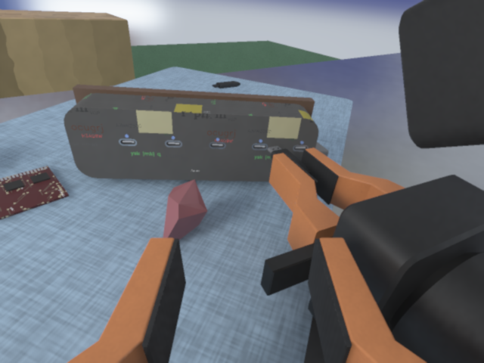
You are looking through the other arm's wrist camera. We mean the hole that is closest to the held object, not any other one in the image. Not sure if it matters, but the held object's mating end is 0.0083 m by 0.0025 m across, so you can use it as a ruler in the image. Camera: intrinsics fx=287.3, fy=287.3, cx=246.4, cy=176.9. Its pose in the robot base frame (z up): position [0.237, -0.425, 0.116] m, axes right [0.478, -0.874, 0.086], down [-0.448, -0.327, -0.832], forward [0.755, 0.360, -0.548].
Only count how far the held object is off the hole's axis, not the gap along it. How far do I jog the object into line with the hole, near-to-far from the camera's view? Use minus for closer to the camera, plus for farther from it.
-3 mm

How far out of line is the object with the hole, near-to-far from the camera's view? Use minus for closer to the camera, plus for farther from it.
+3 mm

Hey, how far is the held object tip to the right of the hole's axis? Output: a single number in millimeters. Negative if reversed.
8

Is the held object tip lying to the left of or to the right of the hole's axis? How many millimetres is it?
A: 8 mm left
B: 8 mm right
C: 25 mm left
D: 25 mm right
B

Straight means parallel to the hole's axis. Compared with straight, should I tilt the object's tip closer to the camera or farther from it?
Farther from the camera.

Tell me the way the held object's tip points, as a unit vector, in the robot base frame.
[0.57, 0.82, 0.01]

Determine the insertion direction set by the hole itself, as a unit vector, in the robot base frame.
[0.83, 0.56, 0.00]

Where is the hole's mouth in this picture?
[259, 146]

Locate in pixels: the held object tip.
[272, 148]

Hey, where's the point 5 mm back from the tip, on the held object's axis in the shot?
[276, 151]

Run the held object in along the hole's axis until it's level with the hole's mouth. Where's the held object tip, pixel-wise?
[272, 147]
